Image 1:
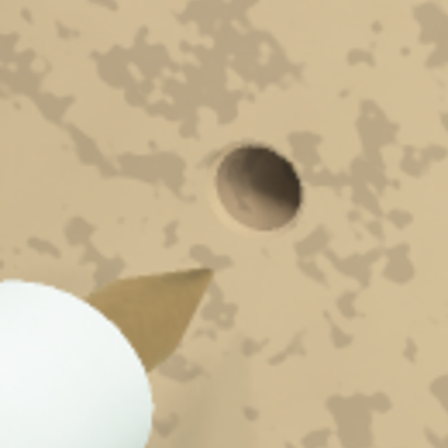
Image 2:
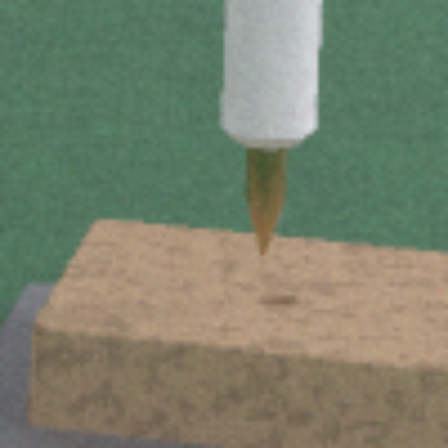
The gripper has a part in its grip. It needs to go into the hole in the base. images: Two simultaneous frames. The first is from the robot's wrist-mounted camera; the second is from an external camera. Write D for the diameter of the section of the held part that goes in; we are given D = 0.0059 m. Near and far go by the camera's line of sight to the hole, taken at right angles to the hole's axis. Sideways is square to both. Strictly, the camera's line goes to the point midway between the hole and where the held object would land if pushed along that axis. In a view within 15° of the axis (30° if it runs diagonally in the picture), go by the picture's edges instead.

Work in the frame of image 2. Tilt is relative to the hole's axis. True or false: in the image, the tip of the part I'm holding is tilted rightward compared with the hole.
True
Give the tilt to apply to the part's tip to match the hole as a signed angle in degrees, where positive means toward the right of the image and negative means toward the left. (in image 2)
-2°
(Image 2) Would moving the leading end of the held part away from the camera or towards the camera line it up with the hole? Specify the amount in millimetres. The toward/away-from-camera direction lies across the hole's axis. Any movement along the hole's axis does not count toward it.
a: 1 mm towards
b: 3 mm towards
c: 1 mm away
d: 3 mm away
d
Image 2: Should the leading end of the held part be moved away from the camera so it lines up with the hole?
yes
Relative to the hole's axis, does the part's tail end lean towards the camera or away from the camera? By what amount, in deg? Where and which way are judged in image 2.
towards, 3°
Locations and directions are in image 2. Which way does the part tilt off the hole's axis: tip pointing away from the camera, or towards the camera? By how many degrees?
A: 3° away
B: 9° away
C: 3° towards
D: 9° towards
A
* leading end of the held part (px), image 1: (206, 273)
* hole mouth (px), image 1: (254, 190)
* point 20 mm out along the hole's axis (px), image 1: (91, 269)
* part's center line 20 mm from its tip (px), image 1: (30, 394)
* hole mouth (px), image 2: (275, 299)
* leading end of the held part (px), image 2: (263, 253)
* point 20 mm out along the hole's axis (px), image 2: (286, 166)
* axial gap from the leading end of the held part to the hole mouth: 8 mm
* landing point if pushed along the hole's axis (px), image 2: (258, 304)
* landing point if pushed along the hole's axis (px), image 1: (262, 242)
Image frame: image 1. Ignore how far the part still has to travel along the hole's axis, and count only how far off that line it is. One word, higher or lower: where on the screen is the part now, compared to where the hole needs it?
lower
